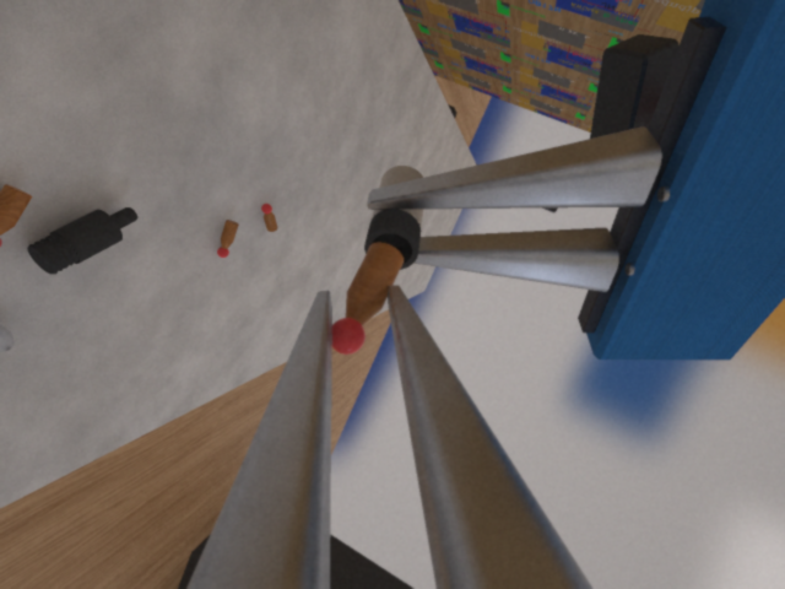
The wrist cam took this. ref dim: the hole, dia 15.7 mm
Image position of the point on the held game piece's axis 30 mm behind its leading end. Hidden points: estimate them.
(349, 330)
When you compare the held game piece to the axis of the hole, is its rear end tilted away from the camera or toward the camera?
Away
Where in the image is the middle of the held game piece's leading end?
(387, 253)
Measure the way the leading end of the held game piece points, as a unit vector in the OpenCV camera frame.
[0.37, -0.82, 0.43]
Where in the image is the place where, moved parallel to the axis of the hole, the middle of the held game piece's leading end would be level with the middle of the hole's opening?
(391, 229)
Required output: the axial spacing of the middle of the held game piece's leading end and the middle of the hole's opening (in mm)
13 mm
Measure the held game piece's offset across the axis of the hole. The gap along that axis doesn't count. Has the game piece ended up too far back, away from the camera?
No
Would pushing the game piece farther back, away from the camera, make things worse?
No
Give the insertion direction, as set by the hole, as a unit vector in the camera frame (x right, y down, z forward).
[0.12, -0.72, 0.68]
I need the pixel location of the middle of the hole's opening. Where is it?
(391, 250)
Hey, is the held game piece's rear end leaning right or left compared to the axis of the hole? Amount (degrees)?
Left, 13°
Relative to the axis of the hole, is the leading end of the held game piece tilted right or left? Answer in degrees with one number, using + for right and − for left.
13
